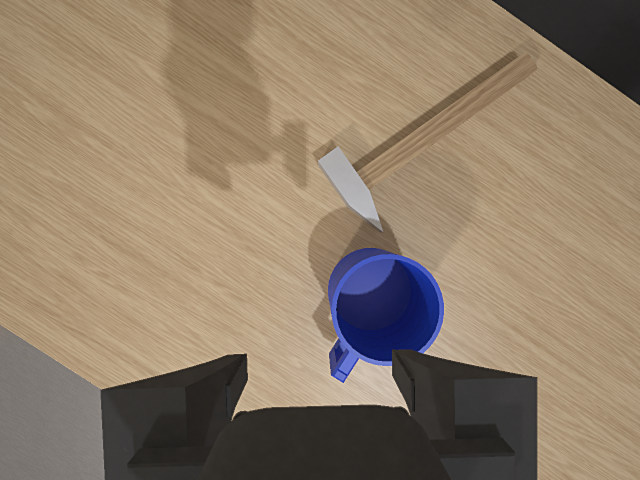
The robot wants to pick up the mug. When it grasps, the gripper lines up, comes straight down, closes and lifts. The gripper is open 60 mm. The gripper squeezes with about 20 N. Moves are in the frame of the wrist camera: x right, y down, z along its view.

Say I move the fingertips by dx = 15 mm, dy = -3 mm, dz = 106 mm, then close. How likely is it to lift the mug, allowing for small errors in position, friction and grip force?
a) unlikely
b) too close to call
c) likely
a

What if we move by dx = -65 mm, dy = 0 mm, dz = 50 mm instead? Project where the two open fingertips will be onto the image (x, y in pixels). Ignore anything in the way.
(153, 332) and (259, 329)

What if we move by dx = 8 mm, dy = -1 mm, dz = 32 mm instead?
(278, 339) and (394, 336)
